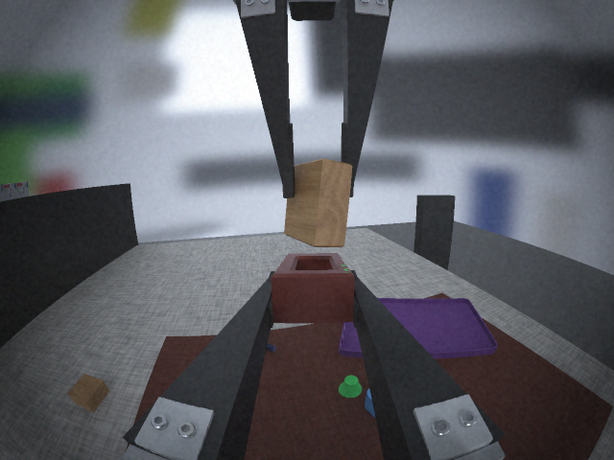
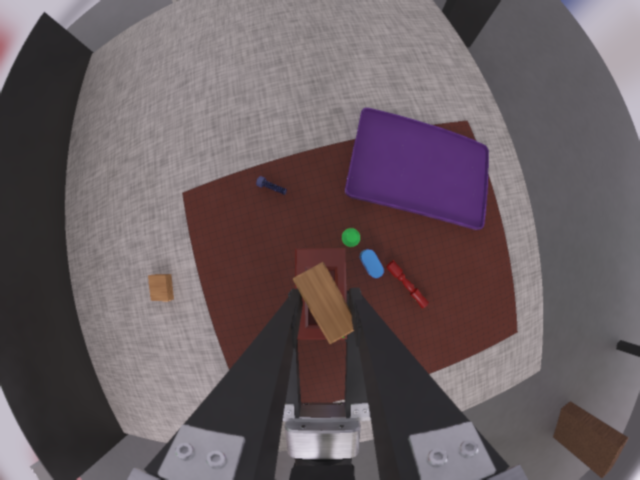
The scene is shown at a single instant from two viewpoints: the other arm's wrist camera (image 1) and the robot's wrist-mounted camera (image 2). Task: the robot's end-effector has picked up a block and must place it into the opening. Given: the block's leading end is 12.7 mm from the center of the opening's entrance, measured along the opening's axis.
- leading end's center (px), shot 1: [311, 240]
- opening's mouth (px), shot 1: [313, 261]
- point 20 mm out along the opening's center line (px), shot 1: [313, 228]
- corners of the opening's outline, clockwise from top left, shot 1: [298, 256], [328, 256], [334, 269], [293, 269]
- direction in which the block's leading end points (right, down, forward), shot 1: [-0.09, 0.99, 0.11]
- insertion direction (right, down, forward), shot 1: [0.02, 1.00, 0.04]
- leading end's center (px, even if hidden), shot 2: [319, 297]
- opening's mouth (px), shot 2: [321, 297]
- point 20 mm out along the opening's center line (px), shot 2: [321, 298]
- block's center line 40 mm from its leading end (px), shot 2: [325, 303]
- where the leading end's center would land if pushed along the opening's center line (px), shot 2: [319, 297]
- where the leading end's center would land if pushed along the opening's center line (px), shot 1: [311, 261]
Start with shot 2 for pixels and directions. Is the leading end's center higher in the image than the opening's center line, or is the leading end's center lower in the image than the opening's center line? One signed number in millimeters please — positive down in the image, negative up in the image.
0
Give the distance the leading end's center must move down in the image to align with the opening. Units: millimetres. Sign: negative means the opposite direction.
0
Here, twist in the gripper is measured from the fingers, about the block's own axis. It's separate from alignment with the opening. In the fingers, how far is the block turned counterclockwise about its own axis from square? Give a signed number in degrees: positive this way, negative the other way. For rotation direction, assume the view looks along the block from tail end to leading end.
28
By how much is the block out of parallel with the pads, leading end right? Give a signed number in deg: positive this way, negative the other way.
-6
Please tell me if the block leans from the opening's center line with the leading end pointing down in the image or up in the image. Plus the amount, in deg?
up, 3°
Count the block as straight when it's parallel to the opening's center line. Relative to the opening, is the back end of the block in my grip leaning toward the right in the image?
Yes
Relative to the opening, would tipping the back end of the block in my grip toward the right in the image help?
No
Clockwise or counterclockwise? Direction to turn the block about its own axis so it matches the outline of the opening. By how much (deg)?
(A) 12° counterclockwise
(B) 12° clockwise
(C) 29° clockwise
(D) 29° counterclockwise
C
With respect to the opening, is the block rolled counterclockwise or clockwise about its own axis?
counterclockwise
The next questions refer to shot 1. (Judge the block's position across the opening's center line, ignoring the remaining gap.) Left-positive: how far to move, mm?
-1 mm
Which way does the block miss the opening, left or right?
left
